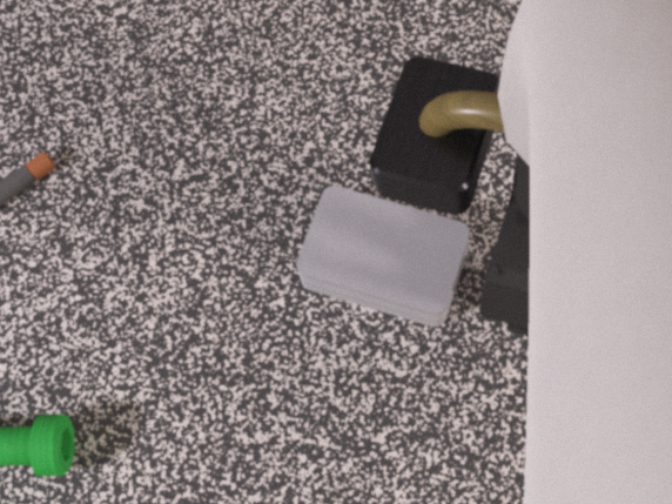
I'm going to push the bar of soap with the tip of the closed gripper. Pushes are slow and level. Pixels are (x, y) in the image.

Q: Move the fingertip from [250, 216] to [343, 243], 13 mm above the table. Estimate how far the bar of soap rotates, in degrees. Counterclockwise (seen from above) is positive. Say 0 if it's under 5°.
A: 0
